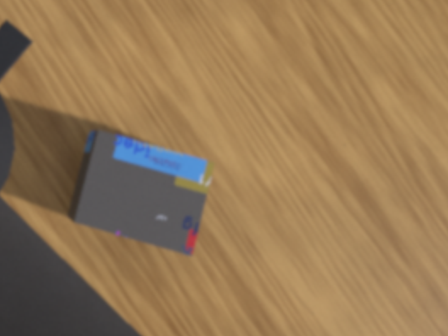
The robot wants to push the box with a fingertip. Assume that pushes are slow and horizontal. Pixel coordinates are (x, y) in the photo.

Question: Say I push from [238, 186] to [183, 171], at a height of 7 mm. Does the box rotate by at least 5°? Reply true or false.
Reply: true
